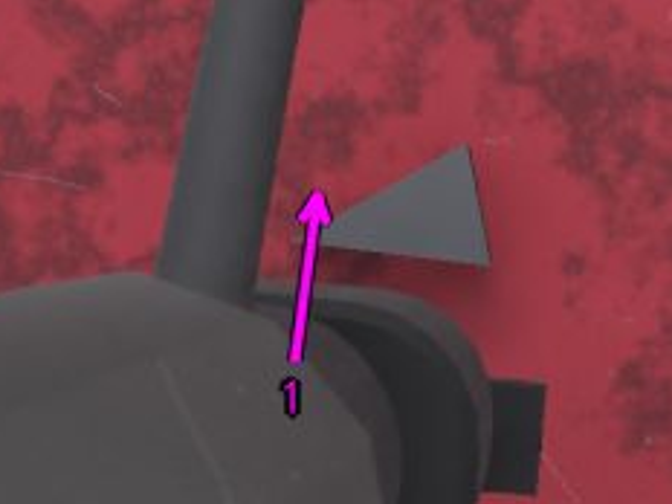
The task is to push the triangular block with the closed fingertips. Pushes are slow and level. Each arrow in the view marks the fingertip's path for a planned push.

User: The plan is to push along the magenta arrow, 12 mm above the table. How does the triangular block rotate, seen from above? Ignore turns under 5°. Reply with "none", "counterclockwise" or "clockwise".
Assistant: clockwise
